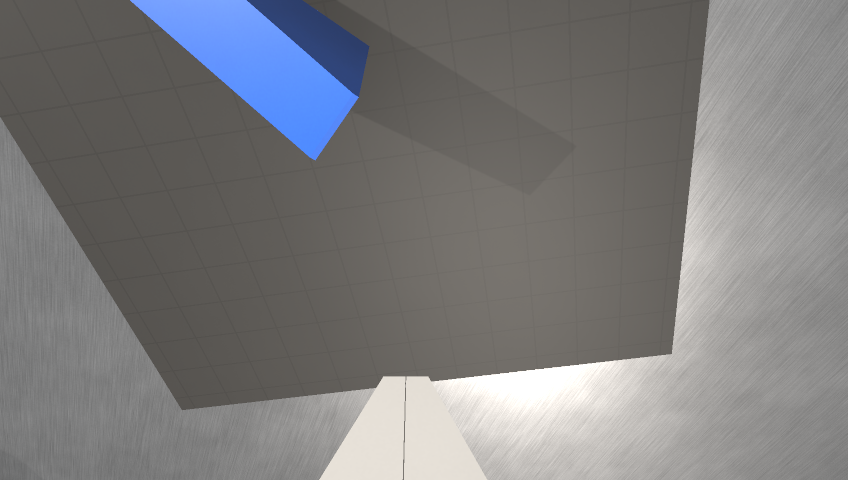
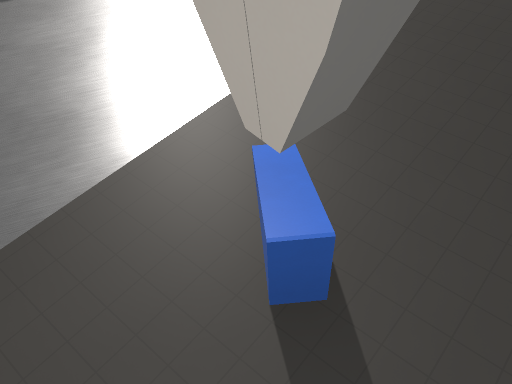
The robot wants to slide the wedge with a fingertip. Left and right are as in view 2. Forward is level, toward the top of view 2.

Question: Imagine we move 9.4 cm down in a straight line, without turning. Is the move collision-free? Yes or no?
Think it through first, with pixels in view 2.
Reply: Path of the gripper's tip: [296, 122] to [290, 344]
Height above the table: 12.6 cm to 3.2 cm
Nothing is in the way.
Answer: Yes
